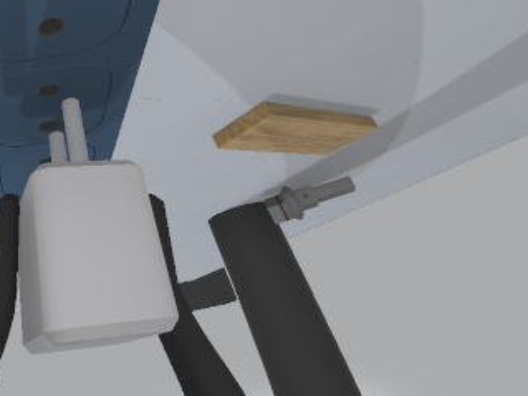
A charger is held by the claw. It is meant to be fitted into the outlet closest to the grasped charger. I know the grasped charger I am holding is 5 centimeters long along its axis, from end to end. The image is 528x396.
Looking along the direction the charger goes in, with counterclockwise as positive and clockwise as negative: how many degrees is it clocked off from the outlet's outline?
-9°
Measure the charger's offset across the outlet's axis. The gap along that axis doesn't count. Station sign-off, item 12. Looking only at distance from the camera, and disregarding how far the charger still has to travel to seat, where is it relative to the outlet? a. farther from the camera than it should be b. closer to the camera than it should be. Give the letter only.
a
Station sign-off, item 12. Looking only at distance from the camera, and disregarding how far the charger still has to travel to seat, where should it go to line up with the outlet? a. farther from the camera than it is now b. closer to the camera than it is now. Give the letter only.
b
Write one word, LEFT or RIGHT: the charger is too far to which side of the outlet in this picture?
RIGHT
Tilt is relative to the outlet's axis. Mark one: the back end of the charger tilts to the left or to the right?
left
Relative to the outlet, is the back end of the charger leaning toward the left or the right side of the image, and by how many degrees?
Toward the left side, 5 degrees
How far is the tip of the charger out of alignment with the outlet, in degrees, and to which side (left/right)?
5 degrees, right
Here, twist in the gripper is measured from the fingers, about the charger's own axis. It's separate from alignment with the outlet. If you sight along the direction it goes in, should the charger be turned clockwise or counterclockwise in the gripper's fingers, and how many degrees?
Counterclockwise, 10 degrees
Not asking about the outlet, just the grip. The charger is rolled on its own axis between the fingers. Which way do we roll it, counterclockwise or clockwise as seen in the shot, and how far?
Counterclockwise, 10°
